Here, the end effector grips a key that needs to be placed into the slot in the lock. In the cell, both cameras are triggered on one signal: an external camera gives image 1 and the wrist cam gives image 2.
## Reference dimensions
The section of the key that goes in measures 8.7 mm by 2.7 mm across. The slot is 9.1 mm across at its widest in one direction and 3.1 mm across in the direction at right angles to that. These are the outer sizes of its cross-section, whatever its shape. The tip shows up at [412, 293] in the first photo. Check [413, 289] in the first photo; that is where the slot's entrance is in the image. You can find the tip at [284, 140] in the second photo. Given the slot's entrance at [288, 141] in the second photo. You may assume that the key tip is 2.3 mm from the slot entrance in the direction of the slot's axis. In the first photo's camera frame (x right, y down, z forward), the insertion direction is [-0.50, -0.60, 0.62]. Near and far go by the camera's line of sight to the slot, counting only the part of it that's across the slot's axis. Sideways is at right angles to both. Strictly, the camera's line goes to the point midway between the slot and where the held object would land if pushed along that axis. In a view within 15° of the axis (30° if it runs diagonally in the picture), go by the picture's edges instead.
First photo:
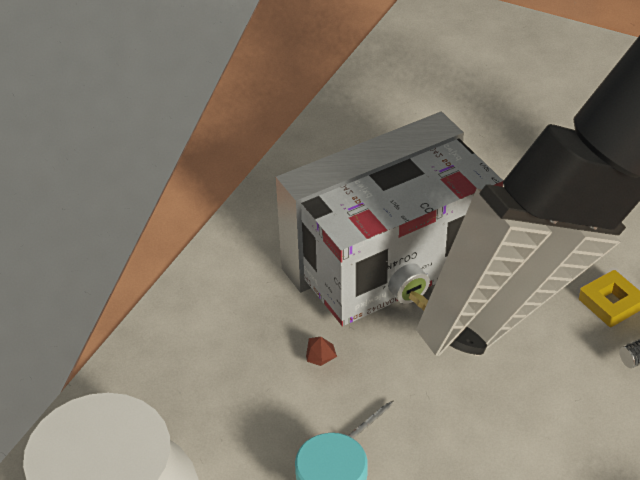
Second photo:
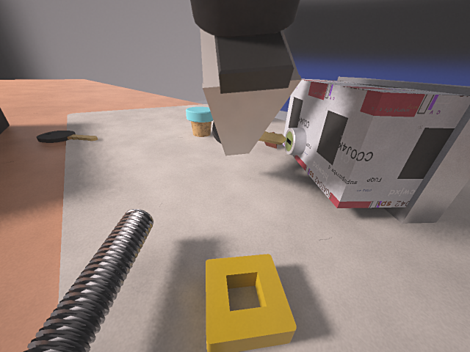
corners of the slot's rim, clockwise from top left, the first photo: [406, 290], [421, 283], [421, 287], [406, 294]
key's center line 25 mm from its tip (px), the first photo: [440, 319]
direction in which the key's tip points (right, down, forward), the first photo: [-0.49, -0.46, 0.74]
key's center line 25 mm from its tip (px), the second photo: [252, 133]
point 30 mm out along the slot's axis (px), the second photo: [248, 140]
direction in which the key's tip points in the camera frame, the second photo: [0.97, 0.16, 0.18]
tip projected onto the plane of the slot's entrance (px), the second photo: [287, 140]
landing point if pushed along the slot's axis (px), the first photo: [409, 290]
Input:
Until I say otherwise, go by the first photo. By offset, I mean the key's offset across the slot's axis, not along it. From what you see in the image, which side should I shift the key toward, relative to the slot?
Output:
The right
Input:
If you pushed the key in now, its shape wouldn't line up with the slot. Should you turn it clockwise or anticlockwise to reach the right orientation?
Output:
Turn it anticlockwise.
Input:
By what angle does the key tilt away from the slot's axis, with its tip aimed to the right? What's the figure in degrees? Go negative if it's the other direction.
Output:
-4.8
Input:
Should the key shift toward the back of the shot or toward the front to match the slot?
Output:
Toward the back
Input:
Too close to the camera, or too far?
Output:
Too close.
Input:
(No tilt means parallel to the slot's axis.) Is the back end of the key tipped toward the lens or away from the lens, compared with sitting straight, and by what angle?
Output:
Toward the lens, 9.5°
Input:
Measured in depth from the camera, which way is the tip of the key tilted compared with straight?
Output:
Away from the camera
